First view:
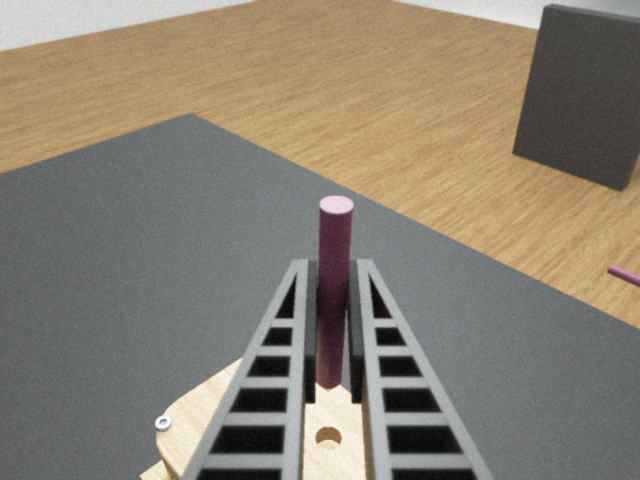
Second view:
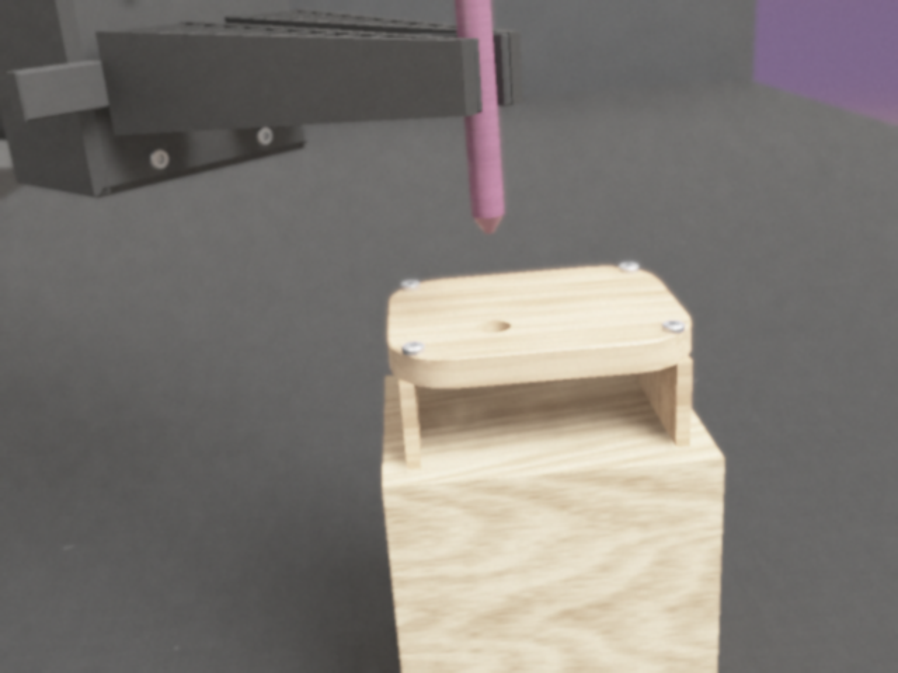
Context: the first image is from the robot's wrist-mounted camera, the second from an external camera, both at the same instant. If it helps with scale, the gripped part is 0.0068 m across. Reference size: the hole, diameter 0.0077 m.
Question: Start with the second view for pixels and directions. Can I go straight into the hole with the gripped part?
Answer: Yes. It's lined up and straight, so guide it straight in.

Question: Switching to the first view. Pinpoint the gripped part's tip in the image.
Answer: (328, 389)

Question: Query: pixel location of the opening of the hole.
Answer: (328, 437)

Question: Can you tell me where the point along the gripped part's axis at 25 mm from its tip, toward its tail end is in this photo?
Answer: (331, 319)

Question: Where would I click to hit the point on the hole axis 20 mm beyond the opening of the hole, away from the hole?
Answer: (328, 391)

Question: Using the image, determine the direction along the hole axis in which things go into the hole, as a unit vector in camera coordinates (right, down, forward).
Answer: [0.00, 0.82, 0.57]

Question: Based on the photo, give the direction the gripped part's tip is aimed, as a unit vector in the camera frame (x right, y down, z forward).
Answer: [-0.03, 0.82, 0.57]

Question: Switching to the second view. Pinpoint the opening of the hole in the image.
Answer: (494, 326)

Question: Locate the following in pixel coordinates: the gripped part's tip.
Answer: (489, 232)

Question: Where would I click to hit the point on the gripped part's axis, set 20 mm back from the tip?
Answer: (482, 137)

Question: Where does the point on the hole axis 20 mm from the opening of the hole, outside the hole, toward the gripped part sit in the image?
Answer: (489, 237)

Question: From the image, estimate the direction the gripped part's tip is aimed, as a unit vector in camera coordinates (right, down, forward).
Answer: [0.09, 0.92, 0.38]

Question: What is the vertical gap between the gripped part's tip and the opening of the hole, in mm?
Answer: 21.1

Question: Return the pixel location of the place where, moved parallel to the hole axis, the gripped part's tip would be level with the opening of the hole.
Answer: (494, 326)

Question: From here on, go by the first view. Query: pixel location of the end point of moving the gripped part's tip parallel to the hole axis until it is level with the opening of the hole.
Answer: (327, 437)
